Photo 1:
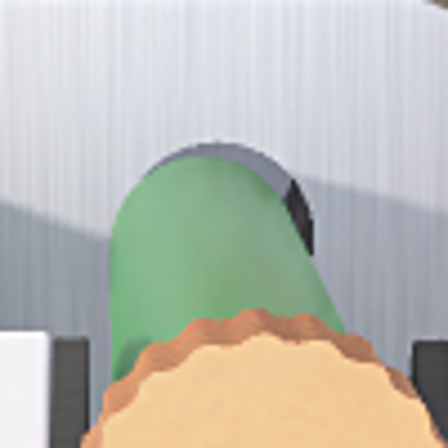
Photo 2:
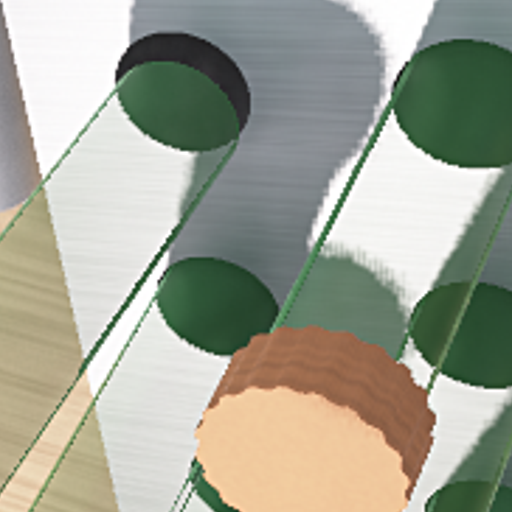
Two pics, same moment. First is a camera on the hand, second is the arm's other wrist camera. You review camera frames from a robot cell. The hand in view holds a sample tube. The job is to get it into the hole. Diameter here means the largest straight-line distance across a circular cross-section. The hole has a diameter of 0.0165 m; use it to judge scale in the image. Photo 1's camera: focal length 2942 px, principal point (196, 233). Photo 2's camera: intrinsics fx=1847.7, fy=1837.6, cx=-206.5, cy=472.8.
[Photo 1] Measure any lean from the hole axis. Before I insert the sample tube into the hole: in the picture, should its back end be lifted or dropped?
Dropped
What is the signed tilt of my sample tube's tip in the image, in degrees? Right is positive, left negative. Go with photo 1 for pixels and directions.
-2°
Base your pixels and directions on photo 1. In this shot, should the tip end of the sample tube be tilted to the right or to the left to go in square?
It should be tilted to the right.
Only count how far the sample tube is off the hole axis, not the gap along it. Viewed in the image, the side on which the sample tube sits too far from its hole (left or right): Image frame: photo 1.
Left
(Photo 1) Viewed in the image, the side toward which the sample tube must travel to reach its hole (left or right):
Right
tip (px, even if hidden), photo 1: (202, 246)
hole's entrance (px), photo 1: (217, 237)
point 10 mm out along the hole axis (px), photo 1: (218, 258)
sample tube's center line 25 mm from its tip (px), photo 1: (213, 291)
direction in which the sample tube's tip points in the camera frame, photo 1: [-0.03, -0.13, 0.99]
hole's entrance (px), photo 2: (181, 93)
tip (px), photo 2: (177, 115)
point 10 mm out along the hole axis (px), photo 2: (150, 143)
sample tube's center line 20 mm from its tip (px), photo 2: (104, 215)
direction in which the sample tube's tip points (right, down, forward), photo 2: [0.51, -0.66, 0.55]
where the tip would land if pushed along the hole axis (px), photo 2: (185, 102)
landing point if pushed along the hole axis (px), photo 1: (202, 241)
